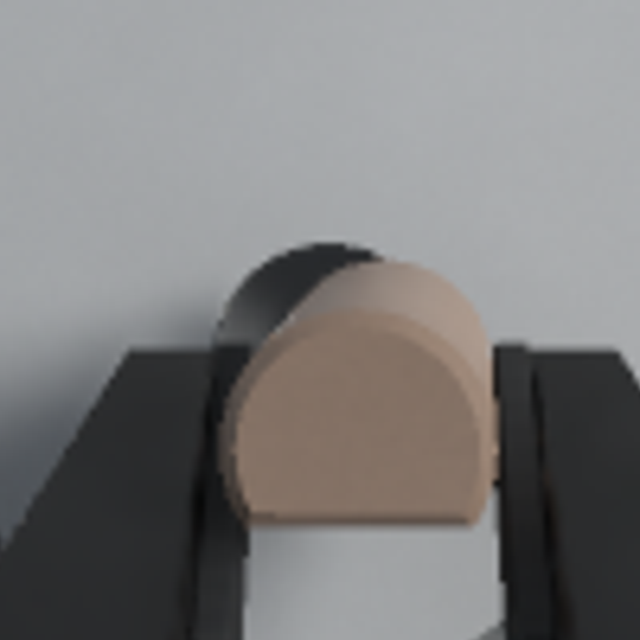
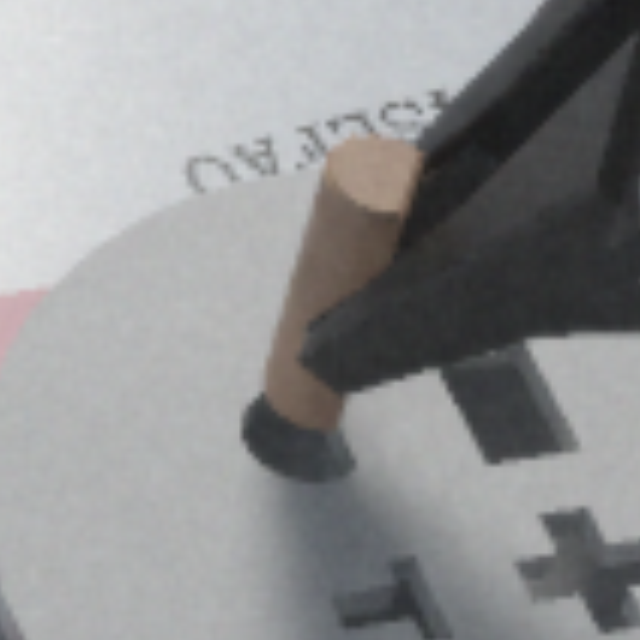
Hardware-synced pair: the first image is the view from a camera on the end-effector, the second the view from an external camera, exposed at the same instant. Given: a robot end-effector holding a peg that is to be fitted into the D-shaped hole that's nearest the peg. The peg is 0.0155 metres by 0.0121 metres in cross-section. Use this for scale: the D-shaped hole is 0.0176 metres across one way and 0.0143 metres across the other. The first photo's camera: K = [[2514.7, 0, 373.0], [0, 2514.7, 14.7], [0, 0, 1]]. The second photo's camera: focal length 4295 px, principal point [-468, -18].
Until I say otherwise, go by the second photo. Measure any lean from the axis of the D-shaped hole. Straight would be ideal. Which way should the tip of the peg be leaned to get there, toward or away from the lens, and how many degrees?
Toward the lens, 2°
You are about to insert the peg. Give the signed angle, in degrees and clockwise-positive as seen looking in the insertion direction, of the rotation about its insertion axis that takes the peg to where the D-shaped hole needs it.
-35°
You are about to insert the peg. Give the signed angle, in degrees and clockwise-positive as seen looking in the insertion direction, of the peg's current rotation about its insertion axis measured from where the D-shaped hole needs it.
+35°
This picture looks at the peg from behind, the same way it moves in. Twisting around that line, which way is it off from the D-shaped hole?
Clockwise.
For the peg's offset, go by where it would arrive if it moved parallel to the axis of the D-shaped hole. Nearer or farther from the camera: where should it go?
nearer
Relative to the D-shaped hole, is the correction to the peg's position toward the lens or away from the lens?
Toward the lens
